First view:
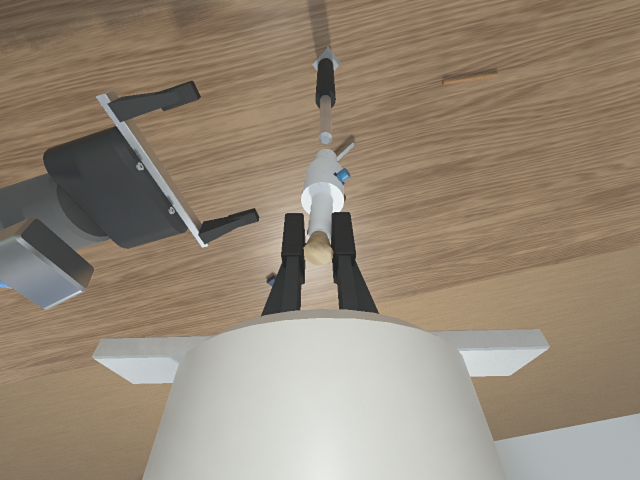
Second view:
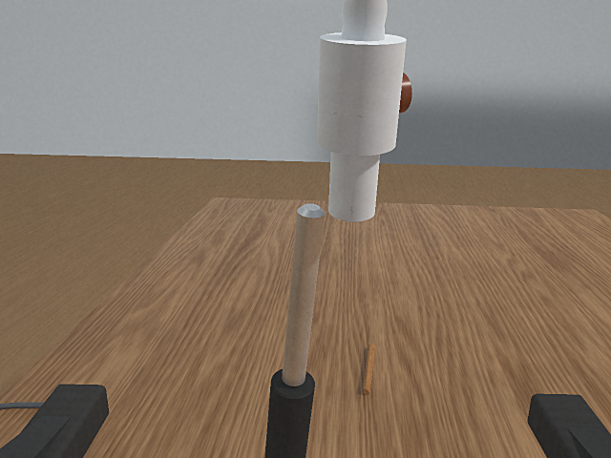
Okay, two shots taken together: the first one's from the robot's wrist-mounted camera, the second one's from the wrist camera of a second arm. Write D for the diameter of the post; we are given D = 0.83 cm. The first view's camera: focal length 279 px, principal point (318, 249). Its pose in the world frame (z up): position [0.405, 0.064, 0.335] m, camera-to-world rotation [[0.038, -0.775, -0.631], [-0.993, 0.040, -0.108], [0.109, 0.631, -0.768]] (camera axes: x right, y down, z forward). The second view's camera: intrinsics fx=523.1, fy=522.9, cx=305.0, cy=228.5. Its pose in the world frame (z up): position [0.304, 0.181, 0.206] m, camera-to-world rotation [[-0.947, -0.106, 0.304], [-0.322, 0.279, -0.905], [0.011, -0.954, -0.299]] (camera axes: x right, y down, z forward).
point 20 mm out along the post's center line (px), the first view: (325, 156)
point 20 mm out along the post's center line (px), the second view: (318, 141)
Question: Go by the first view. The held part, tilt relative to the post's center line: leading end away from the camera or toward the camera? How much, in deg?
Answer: 4° away
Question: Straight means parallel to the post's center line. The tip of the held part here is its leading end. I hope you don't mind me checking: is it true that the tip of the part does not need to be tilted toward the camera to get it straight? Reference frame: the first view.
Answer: No
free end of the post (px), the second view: (311, 207)
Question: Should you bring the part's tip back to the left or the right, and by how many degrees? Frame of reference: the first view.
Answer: The left, 2°
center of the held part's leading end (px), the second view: (351, 212)
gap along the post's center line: 0.6 mm
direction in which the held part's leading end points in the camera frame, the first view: [0.06, -0.68, 0.73]
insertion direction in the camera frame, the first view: [0.02, -0.72, 0.69]
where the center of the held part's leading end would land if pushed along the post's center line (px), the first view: (326, 158)
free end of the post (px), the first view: (325, 140)
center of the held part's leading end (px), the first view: (326, 159)
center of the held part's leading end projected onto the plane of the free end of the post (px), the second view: (351, 214)
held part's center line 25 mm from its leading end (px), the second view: (356, 128)
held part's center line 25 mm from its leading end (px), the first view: (324, 178)
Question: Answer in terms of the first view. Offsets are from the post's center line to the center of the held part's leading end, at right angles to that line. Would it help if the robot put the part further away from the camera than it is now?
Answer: No
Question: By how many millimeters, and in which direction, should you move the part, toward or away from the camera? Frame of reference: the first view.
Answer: 12.0 mm toward the camera
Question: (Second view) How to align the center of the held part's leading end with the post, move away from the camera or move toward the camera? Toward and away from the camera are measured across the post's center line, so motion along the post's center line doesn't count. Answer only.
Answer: away
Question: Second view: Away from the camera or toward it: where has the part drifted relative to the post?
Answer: Toward it
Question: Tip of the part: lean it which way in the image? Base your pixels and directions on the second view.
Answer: Left
